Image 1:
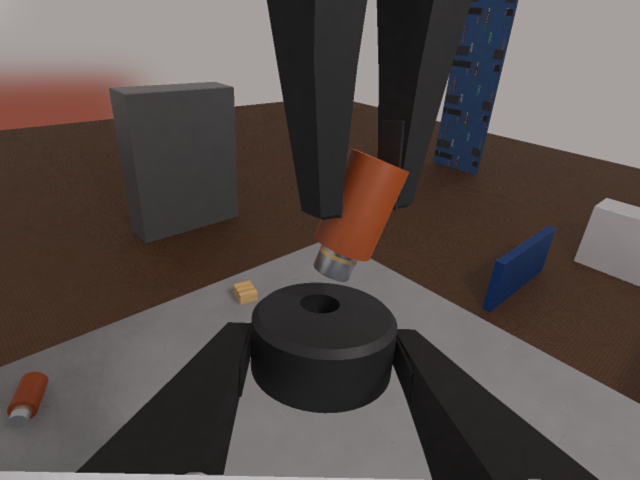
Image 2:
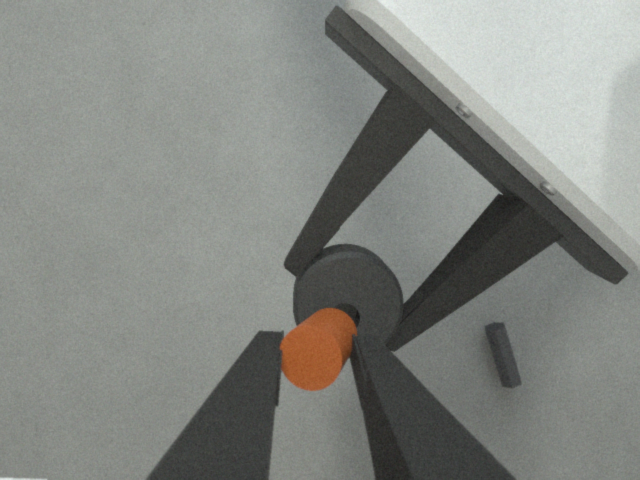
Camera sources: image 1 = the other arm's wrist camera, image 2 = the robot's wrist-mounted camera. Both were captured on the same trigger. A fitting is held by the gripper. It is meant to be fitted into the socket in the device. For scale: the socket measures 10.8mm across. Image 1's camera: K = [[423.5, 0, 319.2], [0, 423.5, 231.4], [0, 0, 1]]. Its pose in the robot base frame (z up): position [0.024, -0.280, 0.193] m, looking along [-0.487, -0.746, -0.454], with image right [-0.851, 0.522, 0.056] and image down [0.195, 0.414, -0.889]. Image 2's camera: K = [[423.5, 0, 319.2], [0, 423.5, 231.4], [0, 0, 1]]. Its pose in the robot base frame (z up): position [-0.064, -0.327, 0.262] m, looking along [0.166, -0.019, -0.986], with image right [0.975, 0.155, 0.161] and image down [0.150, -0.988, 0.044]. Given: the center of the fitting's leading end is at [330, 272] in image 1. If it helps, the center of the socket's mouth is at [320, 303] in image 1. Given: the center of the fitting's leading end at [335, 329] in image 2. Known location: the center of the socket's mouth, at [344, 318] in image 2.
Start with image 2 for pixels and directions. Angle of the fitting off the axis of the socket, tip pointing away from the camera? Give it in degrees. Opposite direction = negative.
13
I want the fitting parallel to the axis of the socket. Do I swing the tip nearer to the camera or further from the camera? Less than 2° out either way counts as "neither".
nearer
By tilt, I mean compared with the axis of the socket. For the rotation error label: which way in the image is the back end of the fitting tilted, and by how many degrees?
Left, 14°
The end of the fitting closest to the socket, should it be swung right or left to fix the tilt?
It should be swung left.
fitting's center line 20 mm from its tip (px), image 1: [360, 204]
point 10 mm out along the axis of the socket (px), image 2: [347, 330]
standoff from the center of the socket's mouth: 8.1 mm
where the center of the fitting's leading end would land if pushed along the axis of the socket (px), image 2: [333, 319]
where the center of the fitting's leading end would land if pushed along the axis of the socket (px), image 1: [328, 299]
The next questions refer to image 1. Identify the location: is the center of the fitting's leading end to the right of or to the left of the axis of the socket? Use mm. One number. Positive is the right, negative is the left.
2.3
